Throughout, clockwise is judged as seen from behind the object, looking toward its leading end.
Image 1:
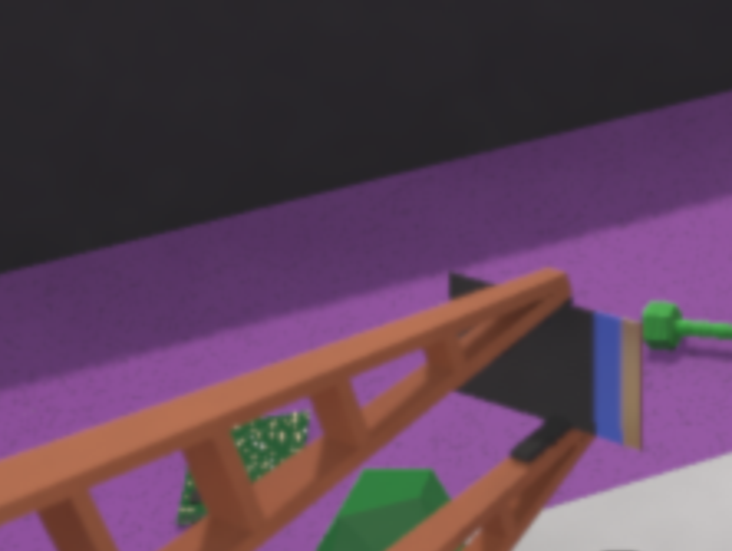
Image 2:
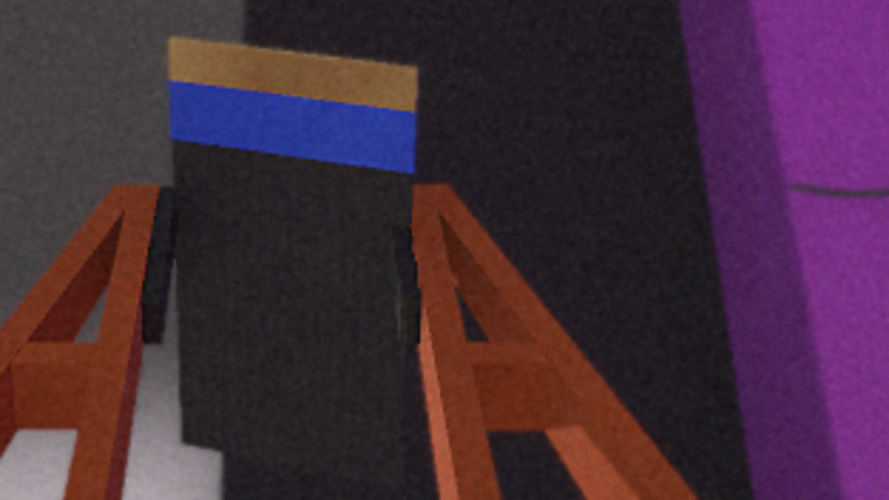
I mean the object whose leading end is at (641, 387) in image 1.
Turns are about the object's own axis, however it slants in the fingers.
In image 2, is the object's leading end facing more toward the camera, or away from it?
toward
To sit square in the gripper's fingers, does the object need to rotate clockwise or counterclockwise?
clockwise
